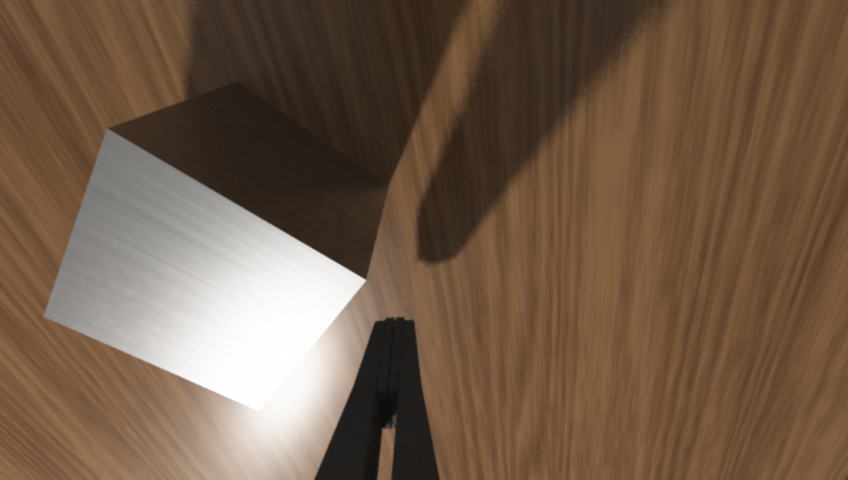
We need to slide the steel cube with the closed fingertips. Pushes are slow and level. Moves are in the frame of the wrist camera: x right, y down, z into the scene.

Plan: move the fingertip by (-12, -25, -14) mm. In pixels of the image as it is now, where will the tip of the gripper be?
(331, 228)

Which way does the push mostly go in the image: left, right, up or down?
up

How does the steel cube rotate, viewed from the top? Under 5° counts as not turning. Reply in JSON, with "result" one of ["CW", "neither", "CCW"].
{"result": "CCW"}

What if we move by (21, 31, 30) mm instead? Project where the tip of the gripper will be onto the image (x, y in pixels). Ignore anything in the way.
(471, 410)
